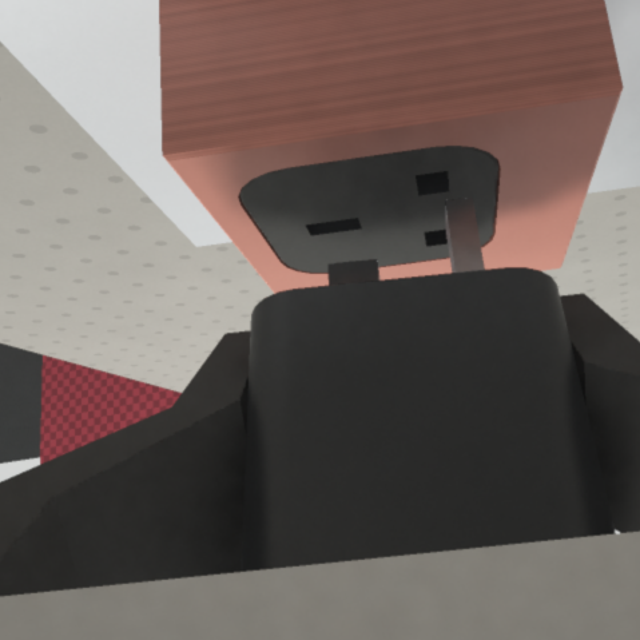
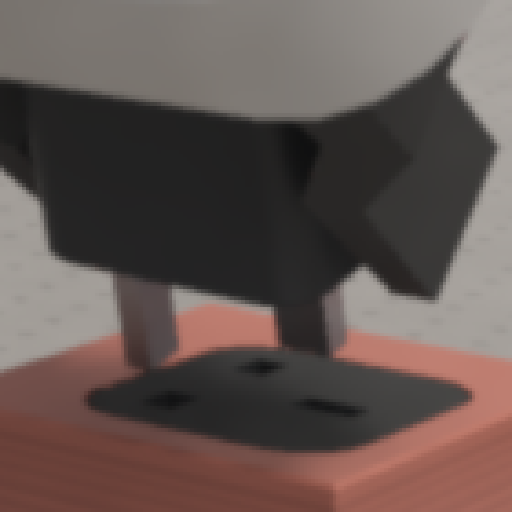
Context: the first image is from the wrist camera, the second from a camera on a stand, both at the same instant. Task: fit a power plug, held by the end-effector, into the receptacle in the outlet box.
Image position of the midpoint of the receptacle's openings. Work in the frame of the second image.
(279, 396)
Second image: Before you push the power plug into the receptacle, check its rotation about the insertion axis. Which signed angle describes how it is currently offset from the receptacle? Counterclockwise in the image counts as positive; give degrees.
-3°
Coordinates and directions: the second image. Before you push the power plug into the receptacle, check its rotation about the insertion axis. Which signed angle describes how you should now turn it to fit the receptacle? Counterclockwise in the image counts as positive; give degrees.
+3°
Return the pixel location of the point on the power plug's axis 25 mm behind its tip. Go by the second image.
(239, 162)
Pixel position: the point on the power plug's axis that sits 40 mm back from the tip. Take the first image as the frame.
(422, 498)
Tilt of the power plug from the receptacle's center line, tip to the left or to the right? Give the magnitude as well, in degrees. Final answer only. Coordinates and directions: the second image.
Right, 9 degrees
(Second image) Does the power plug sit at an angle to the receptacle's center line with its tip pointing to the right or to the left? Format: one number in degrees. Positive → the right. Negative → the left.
9
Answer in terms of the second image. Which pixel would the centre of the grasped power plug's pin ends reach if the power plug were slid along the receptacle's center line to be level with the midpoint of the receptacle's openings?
(261, 392)
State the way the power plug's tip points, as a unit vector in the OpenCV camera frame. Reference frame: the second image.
[0.20, 0.88, 0.42]
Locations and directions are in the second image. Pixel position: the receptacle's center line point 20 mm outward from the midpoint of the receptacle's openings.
(286, 245)
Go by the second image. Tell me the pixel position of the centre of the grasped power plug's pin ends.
(263, 335)
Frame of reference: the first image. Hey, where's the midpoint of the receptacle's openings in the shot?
(378, 220)
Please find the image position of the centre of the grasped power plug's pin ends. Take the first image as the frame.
(399, 262)
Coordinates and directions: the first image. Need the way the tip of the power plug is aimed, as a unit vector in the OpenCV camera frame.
[-0.06, -0.83, 0.55]
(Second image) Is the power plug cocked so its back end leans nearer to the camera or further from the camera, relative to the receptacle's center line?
Nearer
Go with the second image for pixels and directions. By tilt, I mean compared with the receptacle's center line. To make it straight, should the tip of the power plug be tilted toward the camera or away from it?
The tip should be tilted 15° toward the camera.
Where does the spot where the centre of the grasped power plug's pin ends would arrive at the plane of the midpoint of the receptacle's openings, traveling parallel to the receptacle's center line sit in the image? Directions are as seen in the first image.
(395, 218)
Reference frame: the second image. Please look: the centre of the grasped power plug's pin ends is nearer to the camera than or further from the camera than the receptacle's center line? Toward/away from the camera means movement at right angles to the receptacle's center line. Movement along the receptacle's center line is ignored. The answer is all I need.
Further
